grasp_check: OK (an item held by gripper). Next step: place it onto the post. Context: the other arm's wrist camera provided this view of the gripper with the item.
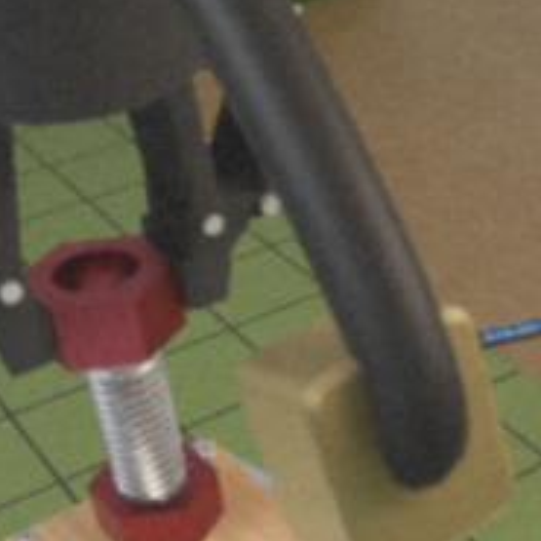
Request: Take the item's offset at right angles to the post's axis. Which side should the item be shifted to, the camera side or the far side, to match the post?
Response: The far side, 8.2 mm.
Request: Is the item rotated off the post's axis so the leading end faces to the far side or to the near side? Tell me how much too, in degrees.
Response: Near side, 2°
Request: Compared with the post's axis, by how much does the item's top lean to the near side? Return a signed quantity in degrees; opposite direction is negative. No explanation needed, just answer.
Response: -2
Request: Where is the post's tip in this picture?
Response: [121, 353]
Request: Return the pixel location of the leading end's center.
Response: [111, 332]
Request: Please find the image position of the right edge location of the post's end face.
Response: [156, 346]
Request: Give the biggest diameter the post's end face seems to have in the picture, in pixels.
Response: 72 px
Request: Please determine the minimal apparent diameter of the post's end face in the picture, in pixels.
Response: 39 px
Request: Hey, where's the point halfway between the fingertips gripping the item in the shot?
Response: [105, 310]
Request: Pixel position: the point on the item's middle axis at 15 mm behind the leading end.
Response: [97, 277]
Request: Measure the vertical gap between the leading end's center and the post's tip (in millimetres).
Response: 11.6 mm
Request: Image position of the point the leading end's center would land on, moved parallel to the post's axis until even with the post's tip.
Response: [121, 372]
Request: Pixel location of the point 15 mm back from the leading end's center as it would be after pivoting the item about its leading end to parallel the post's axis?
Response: [98, 278]
